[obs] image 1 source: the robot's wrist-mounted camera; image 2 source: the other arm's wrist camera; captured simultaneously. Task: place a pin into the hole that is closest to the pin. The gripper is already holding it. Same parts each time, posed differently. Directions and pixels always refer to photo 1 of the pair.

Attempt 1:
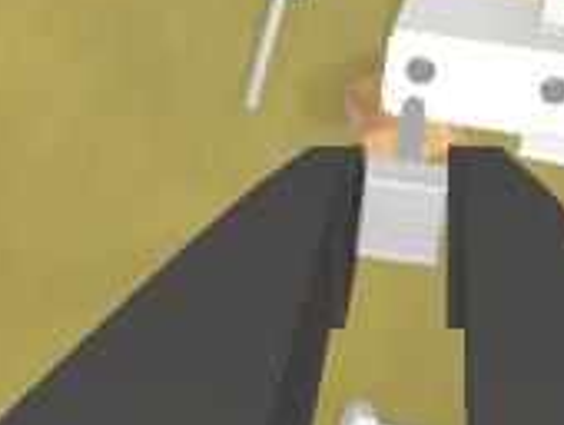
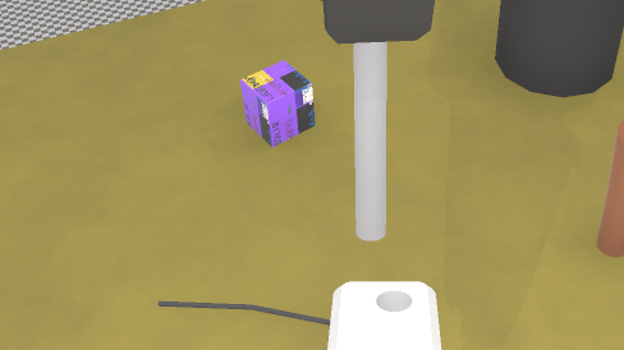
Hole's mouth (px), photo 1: (420,70)

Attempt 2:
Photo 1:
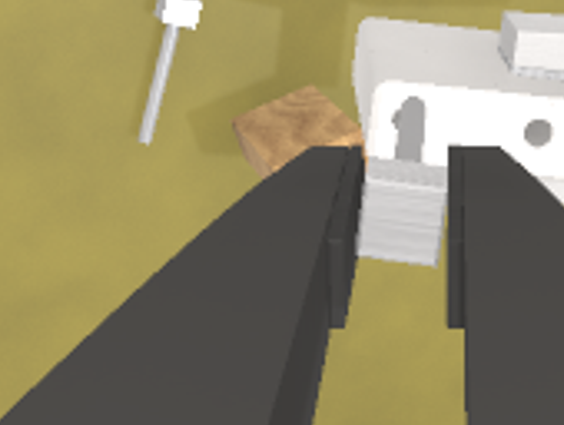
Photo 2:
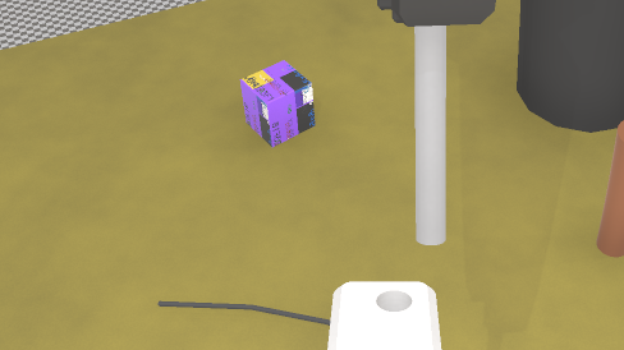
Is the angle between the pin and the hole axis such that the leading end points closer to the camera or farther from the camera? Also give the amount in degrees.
Farther, 2 deg
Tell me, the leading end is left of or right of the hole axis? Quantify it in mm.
Right, 2 mm
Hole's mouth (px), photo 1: (407,120)
